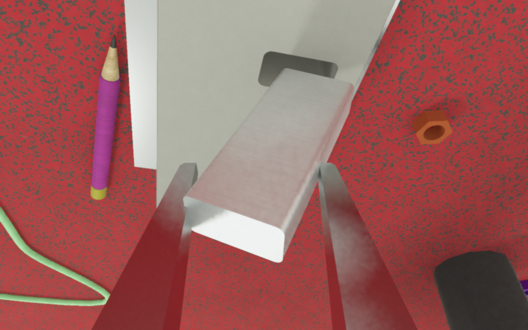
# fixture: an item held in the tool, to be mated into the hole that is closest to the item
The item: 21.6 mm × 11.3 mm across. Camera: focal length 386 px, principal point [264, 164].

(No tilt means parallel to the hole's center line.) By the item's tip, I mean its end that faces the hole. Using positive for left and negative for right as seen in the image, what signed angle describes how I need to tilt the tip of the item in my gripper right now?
21.9°

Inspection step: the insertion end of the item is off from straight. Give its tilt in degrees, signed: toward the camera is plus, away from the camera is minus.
-9.1°

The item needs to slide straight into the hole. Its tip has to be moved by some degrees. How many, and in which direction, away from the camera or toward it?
9.1 degrees, toward the camera.

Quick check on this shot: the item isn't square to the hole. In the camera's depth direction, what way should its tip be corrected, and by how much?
Toward the camera, 9.1°

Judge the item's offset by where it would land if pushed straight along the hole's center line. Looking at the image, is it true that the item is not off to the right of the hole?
No

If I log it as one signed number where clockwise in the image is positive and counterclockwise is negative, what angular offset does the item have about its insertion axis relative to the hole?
-11.8°

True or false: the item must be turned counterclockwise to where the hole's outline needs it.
False

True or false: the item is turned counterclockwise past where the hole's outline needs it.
True

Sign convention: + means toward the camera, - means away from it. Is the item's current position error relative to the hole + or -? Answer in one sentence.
The error is -.

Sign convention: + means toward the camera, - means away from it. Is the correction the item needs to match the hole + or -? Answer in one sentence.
The correction is +.
